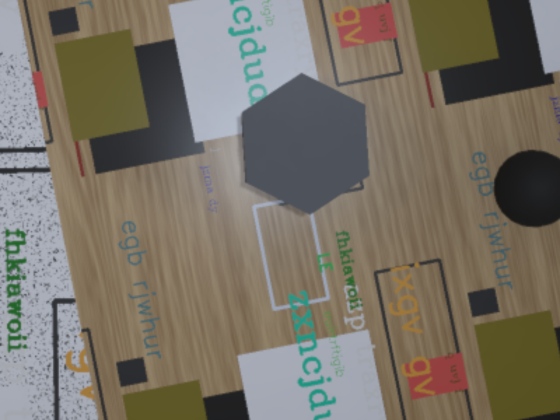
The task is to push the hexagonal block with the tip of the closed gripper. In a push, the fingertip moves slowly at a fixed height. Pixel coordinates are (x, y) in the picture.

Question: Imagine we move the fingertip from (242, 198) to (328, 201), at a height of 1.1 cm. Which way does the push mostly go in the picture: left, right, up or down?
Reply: right

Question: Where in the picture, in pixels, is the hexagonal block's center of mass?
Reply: (303, 144)

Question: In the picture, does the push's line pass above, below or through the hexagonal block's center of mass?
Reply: Below it

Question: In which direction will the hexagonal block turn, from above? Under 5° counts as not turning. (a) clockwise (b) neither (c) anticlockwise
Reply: c
